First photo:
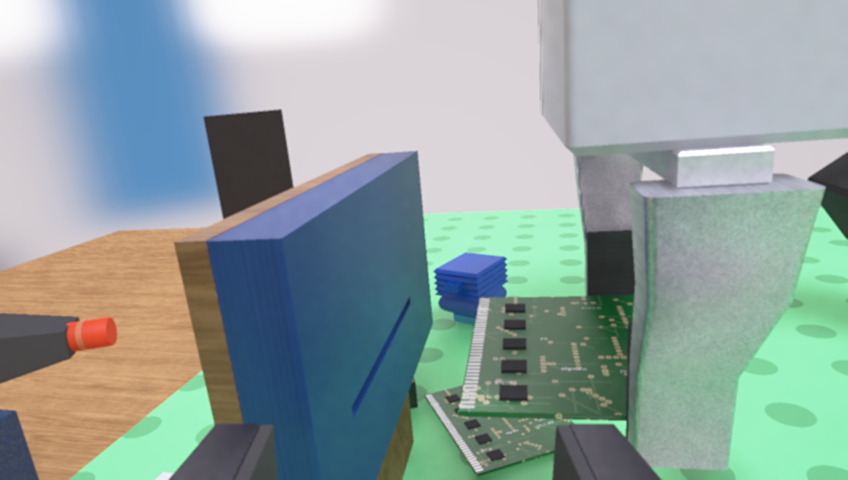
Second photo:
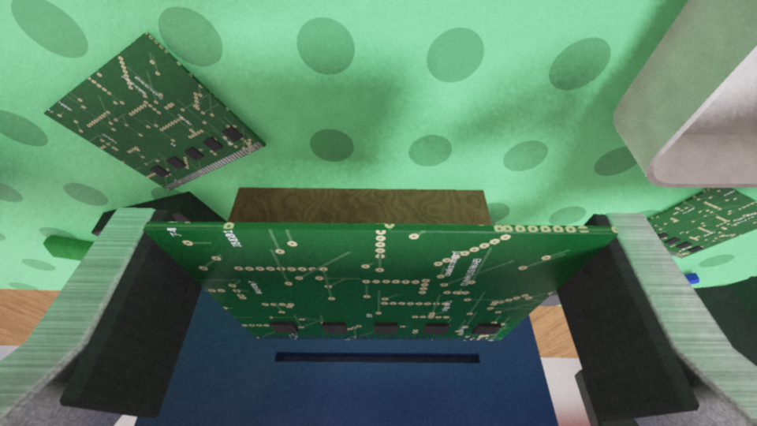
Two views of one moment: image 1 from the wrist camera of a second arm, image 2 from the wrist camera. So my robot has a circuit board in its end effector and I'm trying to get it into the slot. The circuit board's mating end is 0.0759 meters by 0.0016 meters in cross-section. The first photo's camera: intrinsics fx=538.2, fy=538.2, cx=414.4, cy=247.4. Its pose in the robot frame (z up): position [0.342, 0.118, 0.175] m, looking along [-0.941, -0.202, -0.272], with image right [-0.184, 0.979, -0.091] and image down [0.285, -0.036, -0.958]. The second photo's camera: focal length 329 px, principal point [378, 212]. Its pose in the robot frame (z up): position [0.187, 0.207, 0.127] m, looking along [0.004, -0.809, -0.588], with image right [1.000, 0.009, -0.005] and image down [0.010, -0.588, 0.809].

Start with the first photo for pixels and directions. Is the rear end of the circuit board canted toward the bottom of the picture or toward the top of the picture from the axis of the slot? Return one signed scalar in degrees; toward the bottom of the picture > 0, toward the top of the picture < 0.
0
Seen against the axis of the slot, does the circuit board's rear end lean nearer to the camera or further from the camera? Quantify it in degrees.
0°
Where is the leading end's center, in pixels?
[471, 344]
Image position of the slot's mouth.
[387, 344]
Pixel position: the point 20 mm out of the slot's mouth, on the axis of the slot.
[448, 344]
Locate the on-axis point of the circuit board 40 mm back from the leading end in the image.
[603, 344]
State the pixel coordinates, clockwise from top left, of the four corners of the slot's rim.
[409, 295], [410, 304], [353, 418], [351, 407]
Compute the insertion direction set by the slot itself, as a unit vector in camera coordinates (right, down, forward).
[-0.98, 0.04, 0.20]
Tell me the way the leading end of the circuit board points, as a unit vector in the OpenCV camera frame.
[-0.98, 0.04, 0.20]
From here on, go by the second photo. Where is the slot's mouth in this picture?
[377, 357]
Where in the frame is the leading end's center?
[378, 337]
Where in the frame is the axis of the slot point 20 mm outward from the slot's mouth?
[377, 343]
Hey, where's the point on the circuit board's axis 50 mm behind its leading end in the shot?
[380, 263]
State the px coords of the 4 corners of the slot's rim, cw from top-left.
[276, 351], [478, 353], [480, 363], [274, 361]
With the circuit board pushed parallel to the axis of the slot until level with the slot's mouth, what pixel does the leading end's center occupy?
[377, 357]
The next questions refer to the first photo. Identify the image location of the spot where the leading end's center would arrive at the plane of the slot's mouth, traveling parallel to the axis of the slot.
[387, 344]
